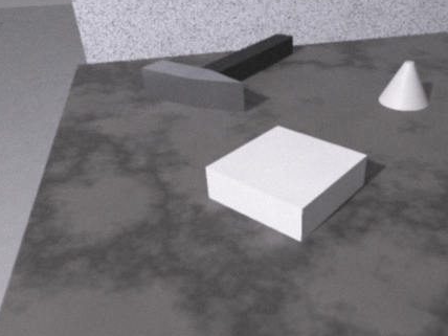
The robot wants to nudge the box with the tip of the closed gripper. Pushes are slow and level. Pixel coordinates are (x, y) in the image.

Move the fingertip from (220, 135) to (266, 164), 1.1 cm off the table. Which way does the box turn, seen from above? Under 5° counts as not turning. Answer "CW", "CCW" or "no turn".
no turn
